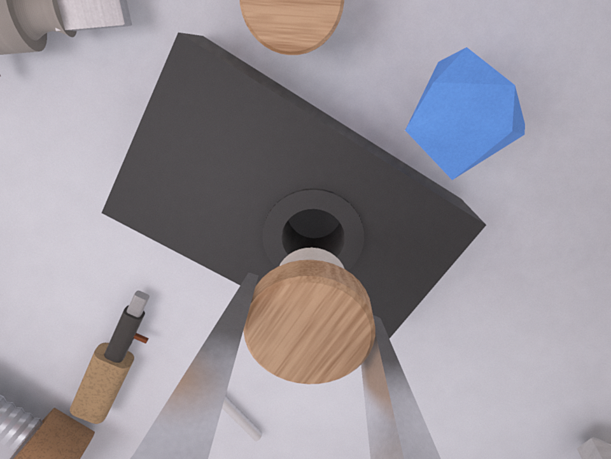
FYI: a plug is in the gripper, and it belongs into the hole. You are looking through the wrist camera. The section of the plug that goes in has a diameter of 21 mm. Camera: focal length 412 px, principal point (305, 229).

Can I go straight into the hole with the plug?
Yes. It's lined up and straight, so slide it straight in.
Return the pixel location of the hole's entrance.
(313, 238)
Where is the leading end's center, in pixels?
(311, 279)
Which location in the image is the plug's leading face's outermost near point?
(312, 247)
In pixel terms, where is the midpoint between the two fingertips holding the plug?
(310, 305)
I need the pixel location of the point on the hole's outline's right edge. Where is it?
(344, 239)
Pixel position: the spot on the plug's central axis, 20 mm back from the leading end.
(309, 323)
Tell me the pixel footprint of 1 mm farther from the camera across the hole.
2.7
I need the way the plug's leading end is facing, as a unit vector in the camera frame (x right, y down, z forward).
[0.04, -0.40, 0.92]
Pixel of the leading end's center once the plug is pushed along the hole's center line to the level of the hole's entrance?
(313, 238)
